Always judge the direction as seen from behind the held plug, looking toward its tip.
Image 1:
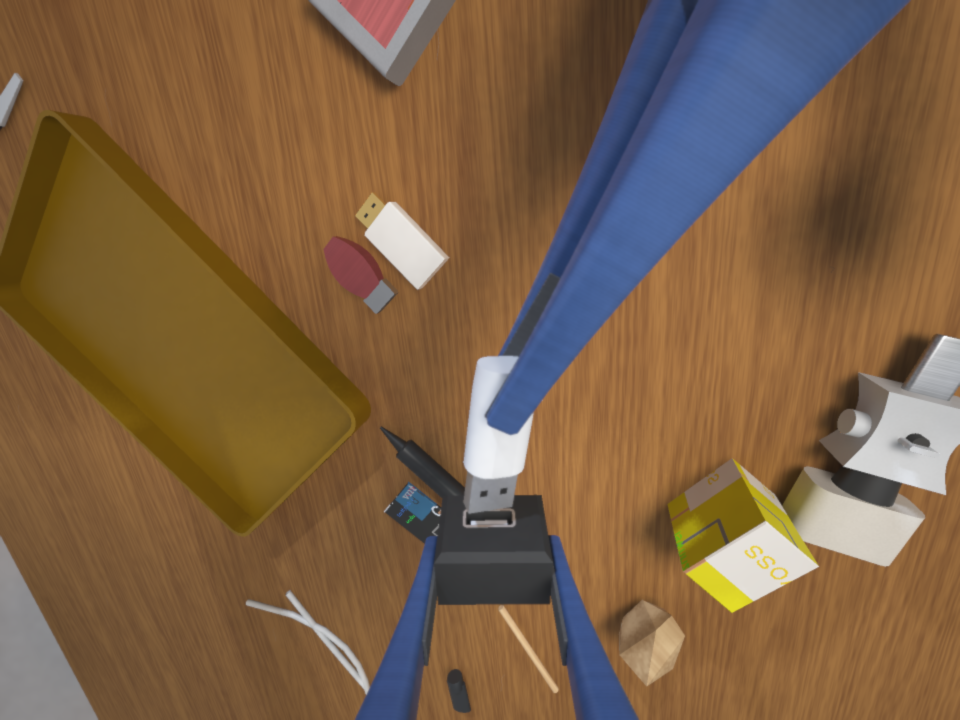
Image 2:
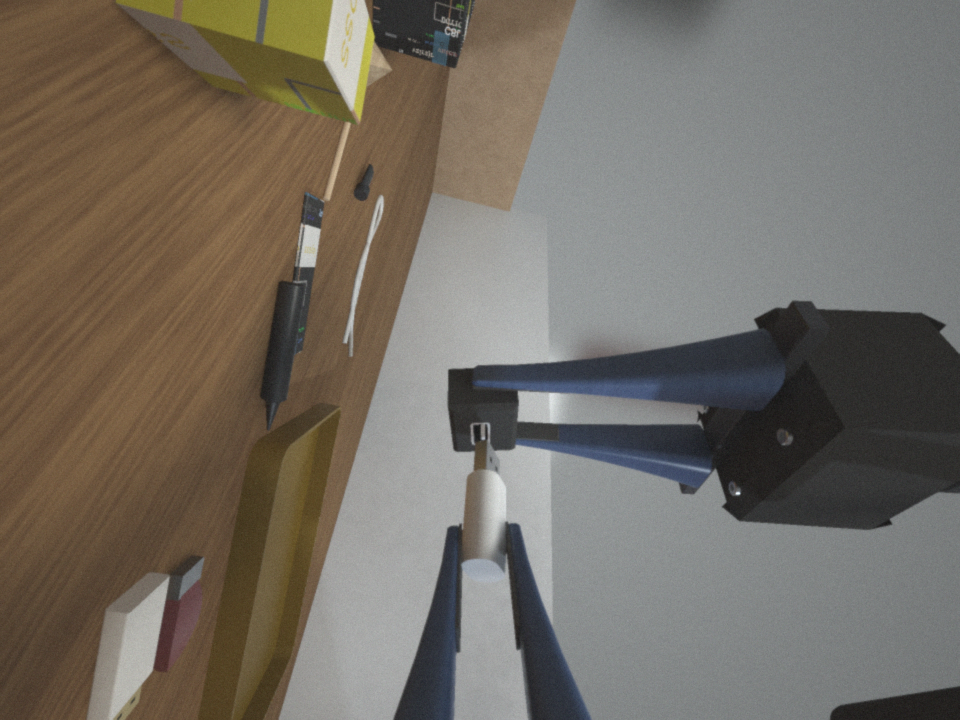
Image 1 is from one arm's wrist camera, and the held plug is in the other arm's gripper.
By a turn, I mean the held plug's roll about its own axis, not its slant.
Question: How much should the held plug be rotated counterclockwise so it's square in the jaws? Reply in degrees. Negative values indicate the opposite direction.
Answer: -20

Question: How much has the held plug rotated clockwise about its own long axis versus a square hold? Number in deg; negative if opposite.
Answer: -20
